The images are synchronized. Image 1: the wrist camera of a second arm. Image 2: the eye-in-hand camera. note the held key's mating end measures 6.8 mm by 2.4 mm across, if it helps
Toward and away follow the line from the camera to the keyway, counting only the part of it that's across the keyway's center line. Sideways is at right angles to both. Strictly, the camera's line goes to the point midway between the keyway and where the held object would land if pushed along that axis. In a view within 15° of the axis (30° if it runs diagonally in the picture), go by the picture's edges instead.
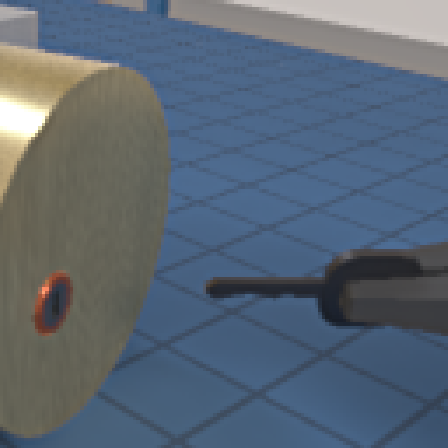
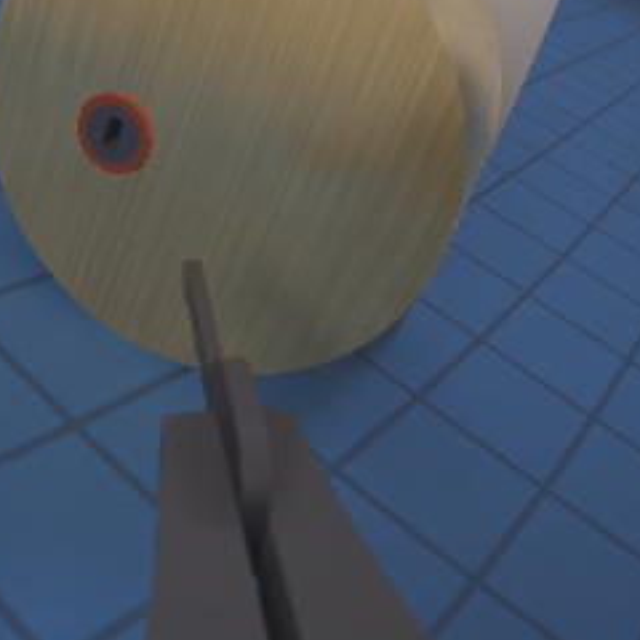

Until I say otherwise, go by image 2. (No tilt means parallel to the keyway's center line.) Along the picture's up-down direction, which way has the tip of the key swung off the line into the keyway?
Upward
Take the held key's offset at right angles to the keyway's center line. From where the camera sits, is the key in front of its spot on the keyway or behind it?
in front
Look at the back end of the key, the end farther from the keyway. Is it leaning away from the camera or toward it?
Toward it
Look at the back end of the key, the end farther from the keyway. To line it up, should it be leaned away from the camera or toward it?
Away
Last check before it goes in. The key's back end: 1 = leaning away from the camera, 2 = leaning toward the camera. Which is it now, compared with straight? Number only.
2
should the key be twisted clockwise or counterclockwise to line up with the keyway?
clockwise
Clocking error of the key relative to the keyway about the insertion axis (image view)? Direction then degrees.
CCW 15 deg
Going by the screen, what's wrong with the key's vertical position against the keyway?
It's low
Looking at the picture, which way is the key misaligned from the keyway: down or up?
Down
